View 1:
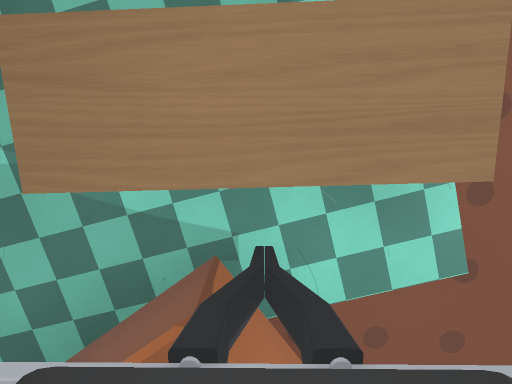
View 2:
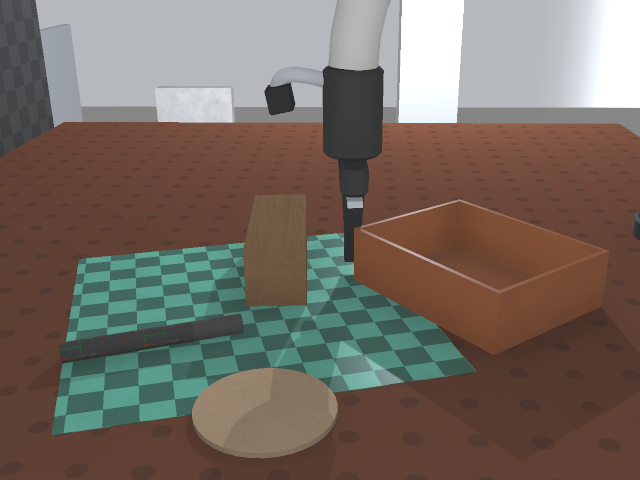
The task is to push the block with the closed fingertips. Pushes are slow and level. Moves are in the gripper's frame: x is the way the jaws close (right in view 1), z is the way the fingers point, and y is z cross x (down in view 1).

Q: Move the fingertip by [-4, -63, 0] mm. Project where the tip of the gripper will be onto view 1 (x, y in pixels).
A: [255, 126]

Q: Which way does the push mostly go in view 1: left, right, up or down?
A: up

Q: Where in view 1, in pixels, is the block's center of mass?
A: [253, 106]

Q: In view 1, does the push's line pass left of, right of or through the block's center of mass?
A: Through it

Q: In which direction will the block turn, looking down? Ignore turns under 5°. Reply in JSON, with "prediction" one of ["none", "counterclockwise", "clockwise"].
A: {"prediction": "none"}

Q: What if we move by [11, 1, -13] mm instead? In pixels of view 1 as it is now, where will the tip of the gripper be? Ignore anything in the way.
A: [289, 275]
